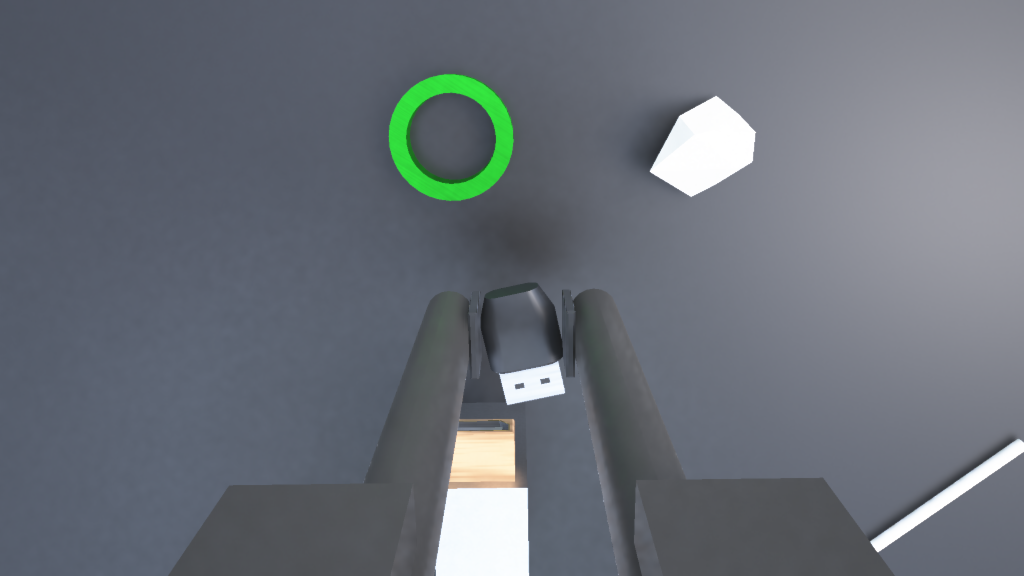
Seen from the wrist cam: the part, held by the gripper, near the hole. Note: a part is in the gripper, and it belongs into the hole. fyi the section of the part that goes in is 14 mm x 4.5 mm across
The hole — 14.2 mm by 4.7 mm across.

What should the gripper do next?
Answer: Swing the part's rear end 11.5 deg to the right, pivoting on its tip. Shift the part 14 mm to the left and 2 mm nearer to the camera. Then push it straight in.
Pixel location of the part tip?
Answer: (536, 395)
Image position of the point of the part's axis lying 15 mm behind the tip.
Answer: (522, 338)
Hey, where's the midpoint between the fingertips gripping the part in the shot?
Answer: (521, 321)
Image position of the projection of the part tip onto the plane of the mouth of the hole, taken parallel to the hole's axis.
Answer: (536, 420)
